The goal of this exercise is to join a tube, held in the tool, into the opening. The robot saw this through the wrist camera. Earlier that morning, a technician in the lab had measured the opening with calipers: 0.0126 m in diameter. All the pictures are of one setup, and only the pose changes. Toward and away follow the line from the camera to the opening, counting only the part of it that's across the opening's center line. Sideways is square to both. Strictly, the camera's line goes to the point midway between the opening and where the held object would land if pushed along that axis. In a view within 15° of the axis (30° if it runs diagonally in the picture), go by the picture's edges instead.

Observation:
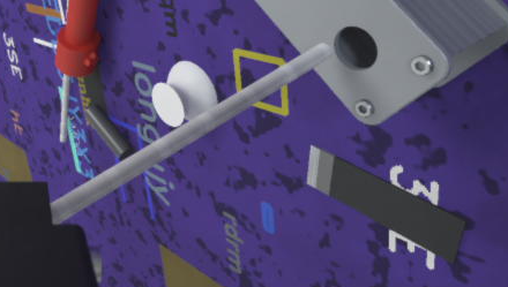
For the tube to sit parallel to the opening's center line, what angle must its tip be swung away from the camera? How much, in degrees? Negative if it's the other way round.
4
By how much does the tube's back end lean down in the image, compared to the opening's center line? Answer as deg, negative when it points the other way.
3
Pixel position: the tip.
[324, 51]

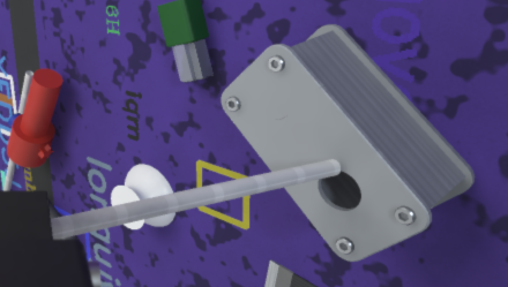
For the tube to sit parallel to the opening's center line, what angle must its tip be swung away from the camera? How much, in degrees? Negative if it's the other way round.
3
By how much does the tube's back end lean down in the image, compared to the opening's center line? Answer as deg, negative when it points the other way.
-14
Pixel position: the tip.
[333, 167]
